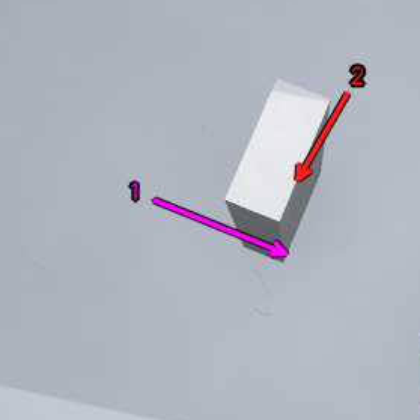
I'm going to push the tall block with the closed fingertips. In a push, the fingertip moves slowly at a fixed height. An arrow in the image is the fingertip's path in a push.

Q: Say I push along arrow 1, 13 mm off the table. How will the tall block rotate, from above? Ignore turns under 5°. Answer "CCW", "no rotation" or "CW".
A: CCW

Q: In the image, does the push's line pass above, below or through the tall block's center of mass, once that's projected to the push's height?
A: Below it

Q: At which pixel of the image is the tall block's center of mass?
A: (280, 183)

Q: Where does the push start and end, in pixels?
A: From (154, 200) to (284, 253)
